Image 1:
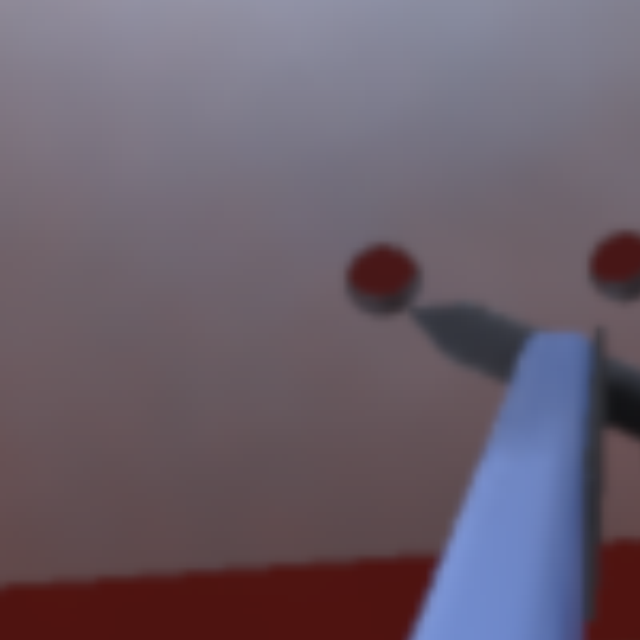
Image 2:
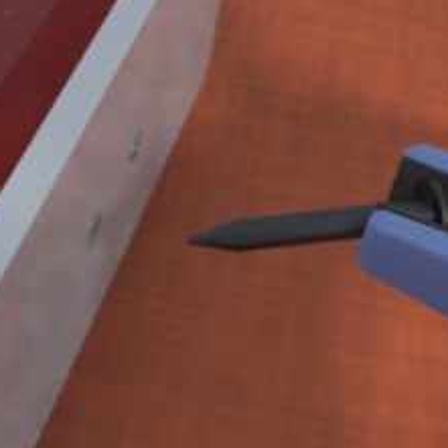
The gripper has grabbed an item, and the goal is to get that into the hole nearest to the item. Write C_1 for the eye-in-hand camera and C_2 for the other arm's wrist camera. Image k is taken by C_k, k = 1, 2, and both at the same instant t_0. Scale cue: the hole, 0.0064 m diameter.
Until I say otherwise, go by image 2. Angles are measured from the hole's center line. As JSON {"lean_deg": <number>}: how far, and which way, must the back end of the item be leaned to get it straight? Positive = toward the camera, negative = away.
{"lean_deg": 19}
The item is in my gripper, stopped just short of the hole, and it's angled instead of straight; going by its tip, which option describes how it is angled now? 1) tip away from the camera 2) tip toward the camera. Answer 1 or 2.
2
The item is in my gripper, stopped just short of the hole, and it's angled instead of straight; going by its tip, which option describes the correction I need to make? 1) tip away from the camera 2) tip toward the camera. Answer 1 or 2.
1
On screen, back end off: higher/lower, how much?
Higher, 22°
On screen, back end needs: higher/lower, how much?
Lower, 22°
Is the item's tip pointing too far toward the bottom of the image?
Yes
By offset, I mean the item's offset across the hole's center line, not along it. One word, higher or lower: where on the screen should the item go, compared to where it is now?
lower
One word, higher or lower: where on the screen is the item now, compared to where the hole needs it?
higher
